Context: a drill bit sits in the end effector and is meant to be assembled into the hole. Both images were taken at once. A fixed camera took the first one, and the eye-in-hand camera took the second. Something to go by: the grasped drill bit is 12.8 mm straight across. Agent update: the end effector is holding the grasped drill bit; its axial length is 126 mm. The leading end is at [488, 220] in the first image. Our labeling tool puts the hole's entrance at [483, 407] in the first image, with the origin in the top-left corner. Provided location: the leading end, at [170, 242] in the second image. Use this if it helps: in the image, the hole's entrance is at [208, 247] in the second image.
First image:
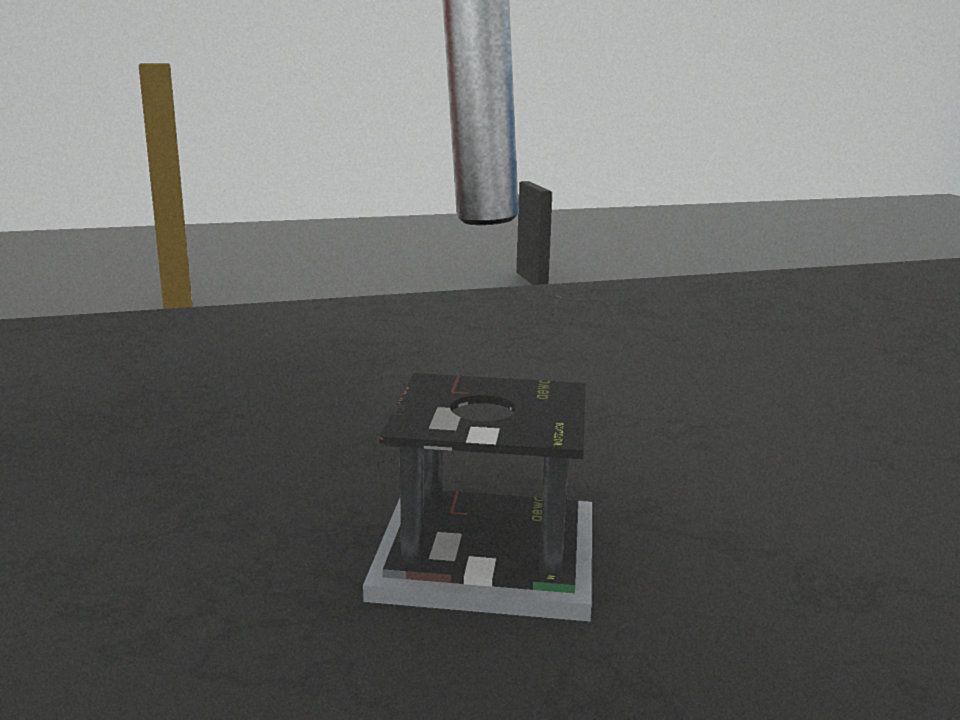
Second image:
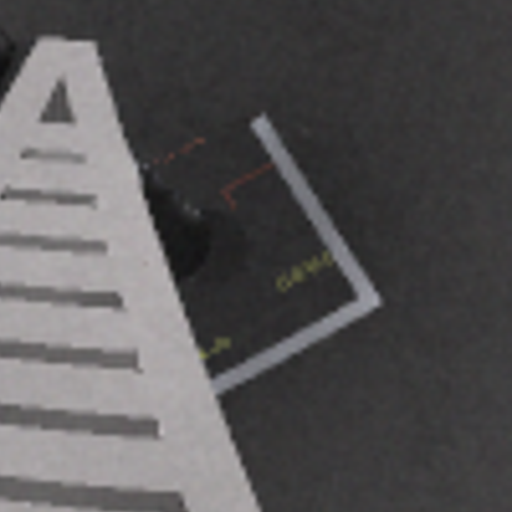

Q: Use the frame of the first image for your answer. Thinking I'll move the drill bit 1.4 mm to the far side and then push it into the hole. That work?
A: Not yet. Tilt the drill bit's tail end 4° right, pivoting on its leading end. Then make that move, and guide it straight in.
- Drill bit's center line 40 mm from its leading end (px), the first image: [476, 12]
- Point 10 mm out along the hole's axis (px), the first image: [483, 365]
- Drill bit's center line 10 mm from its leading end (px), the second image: [158, 234]
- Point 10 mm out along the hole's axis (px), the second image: [202, 244]
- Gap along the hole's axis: 42.0 mm
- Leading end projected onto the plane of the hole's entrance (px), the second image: [203, 252]
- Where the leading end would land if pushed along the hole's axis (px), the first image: [484, 410]
